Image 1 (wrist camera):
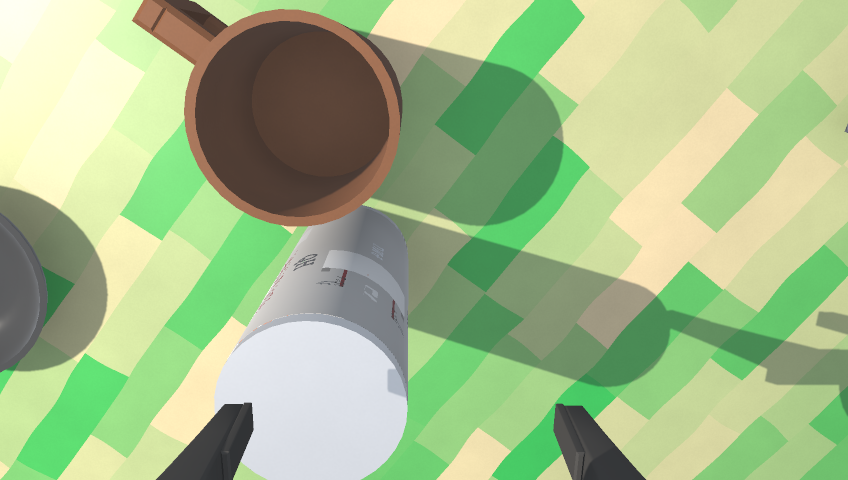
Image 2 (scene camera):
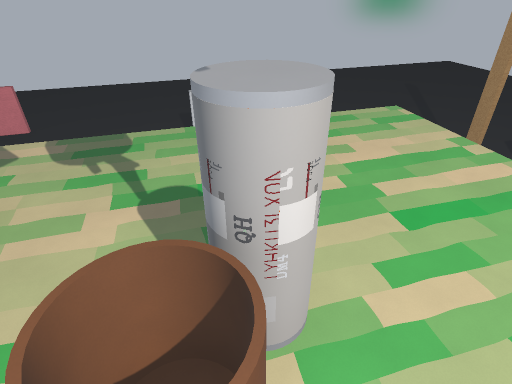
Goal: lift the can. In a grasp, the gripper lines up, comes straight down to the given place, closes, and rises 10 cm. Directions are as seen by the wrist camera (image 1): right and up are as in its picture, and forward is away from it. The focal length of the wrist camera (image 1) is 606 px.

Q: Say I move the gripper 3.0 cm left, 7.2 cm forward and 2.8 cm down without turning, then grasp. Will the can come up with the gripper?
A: No.

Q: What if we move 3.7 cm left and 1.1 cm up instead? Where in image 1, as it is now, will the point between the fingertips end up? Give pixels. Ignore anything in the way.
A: [234, 366]

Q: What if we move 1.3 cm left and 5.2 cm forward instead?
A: [368, 365]

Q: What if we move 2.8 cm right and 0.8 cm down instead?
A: [533, 454]

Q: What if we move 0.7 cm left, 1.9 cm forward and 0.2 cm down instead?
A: [380, 400]

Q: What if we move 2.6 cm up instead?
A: [404, 294]

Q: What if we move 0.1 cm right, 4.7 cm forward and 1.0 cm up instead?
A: [414, 334]

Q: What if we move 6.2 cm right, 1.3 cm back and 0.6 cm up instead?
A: [717, 402]
